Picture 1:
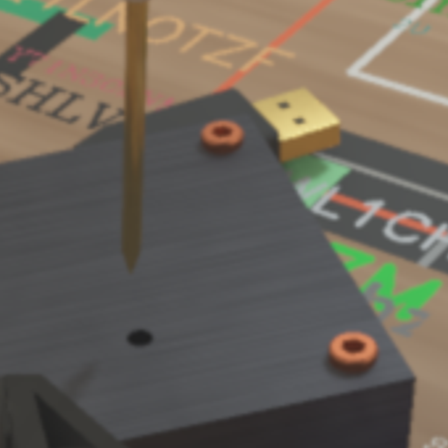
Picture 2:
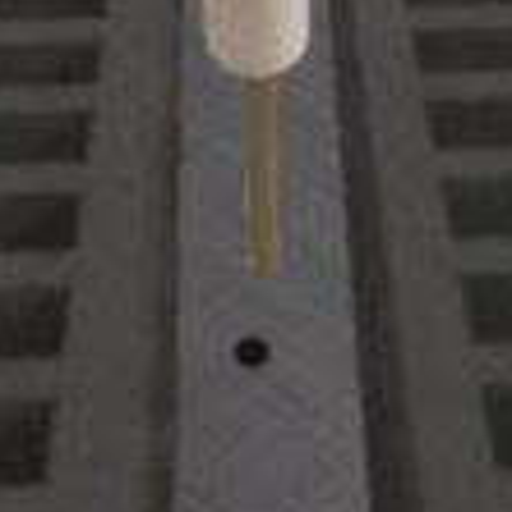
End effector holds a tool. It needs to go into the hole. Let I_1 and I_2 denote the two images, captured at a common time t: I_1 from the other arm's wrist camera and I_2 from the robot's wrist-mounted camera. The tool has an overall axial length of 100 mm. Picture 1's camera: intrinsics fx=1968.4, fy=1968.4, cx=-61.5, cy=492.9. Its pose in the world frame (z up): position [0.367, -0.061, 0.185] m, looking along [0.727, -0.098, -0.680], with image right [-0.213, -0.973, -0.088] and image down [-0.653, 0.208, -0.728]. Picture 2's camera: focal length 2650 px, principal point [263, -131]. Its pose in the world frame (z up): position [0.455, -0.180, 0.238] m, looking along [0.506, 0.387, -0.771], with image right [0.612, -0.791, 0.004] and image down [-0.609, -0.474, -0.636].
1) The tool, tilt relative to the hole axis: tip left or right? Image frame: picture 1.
Left
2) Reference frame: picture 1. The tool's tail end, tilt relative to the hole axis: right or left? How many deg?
Right, 2.2°
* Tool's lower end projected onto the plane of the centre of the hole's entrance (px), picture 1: [132, 327]
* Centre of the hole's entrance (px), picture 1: [140, 338]
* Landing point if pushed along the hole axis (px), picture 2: [264, 332]
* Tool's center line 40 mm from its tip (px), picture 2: [256, 28]
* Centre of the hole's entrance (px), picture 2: [251, 352]
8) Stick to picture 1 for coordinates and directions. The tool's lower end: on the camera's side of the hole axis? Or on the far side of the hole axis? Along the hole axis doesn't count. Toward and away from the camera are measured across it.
Far side
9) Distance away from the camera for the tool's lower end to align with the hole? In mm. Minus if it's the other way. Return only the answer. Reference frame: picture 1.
-2.0
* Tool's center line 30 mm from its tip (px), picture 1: [135, 54]
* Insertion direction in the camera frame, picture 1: [0.09, 0.73, 0.68]
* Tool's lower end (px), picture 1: [130, 272]
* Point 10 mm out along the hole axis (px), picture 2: [251, 292]
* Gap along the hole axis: 8.2 mm
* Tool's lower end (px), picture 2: [264, 283]
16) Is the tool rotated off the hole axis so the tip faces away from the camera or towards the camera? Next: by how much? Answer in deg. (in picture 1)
Away, 3.1°
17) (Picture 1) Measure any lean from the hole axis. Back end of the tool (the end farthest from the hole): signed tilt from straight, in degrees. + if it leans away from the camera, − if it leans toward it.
-3.1°
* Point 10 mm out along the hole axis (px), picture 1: [138, 270]
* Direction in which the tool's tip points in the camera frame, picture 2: [0.02, 0.59, 0.81]
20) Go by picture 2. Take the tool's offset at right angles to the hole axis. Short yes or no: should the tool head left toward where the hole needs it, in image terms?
Yes
